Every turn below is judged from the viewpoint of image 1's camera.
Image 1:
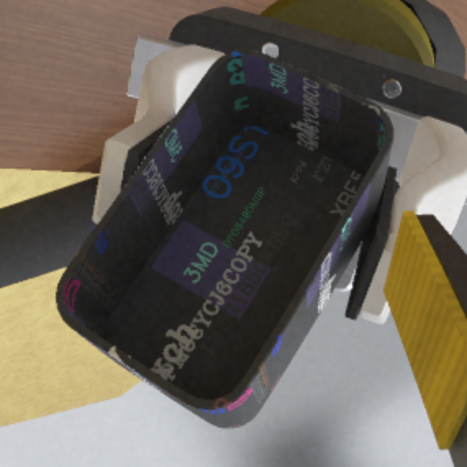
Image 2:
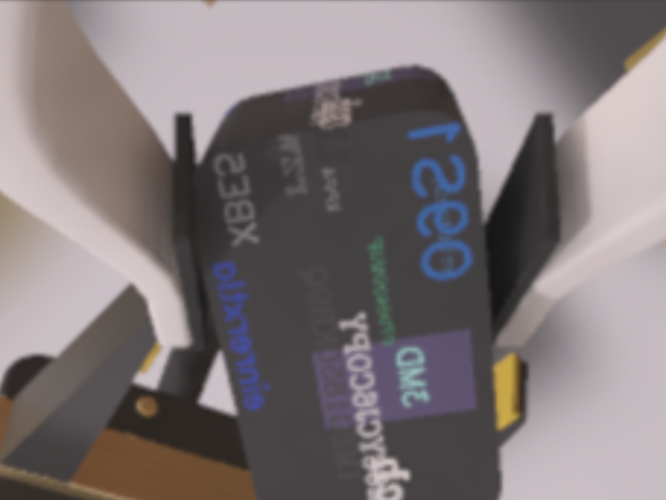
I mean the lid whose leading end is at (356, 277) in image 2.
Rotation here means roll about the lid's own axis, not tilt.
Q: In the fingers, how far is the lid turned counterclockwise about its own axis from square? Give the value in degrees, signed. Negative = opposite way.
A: -11

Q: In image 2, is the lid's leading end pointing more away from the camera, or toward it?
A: Away

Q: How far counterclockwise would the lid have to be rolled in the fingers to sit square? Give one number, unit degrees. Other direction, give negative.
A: 11
